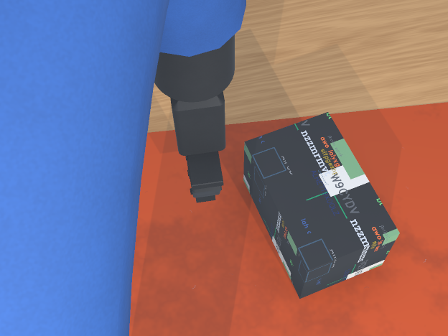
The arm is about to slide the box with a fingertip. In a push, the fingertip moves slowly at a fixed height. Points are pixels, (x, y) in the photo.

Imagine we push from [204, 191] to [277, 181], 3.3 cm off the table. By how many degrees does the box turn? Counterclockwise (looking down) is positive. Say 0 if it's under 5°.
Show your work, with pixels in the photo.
In the photo, it goes mostly right.
The center of mass is at [314, 204].
The push's line passes above the center of mass.
Pushing right, above the center of mass, turns it clockwise.
Answer: -16
